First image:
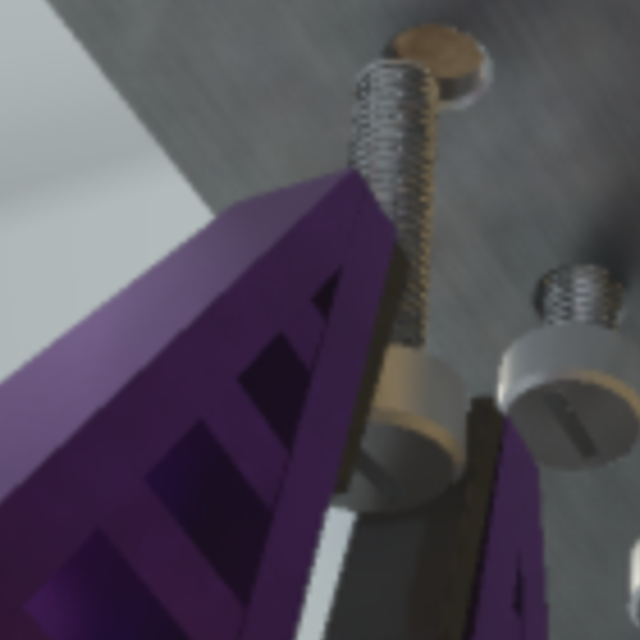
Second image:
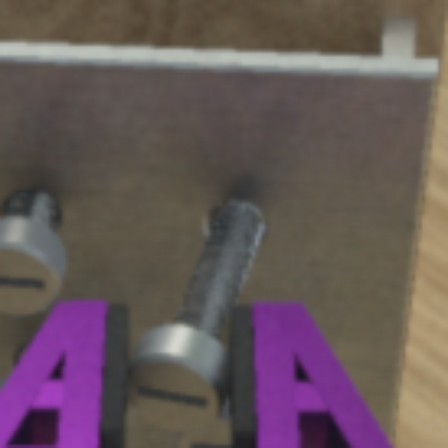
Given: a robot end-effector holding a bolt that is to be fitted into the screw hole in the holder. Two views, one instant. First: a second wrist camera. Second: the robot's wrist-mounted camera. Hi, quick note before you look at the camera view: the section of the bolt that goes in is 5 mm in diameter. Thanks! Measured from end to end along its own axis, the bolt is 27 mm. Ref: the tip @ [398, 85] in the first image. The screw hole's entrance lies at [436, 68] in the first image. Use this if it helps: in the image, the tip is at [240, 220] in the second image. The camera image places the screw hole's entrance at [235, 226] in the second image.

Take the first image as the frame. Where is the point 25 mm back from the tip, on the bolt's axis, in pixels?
[371, 441]

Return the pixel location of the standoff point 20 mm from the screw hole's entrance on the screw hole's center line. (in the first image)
[393, 305]

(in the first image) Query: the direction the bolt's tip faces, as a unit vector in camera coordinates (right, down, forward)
[-0.09, -0.77, 0.64]

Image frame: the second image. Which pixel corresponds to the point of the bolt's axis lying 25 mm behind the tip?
[176, 384]

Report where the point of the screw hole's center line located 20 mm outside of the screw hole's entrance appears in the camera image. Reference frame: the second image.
[215, 357]

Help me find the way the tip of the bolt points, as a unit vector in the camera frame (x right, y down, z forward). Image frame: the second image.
[0.34, -0.67, 0.66]

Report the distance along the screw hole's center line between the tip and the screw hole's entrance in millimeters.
1.5 mm

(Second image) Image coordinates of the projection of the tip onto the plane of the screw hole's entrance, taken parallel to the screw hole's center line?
[242, 211]

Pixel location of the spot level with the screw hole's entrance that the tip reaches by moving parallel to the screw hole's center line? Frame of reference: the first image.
[401, 69]

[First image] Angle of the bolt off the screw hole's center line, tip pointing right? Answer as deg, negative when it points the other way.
-5

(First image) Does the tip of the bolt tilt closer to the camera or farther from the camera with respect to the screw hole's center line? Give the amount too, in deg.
Closer, 7 deg

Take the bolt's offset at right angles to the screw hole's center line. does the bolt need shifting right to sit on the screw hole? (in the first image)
yes

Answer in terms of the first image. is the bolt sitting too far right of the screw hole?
no

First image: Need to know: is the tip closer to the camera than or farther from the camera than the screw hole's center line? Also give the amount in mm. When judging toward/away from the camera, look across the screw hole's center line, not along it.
Farther, 0.6 mm
